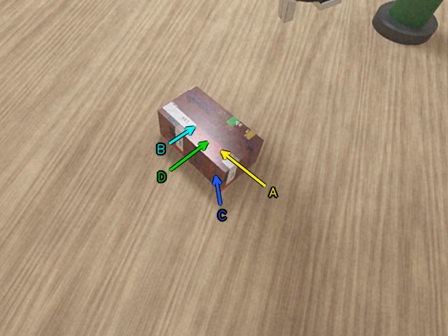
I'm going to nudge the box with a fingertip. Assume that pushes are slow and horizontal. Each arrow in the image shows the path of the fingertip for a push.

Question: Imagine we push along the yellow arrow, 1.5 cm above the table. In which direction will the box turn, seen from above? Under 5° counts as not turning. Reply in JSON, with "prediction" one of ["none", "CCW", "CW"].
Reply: {"prediction": "none"}
